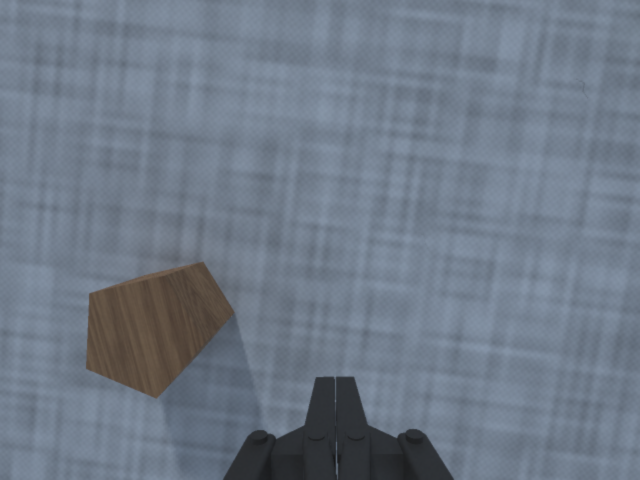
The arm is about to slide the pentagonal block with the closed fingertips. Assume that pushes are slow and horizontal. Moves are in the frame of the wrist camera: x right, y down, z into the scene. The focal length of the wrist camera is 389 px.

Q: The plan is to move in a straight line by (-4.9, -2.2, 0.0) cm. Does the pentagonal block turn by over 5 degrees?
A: No
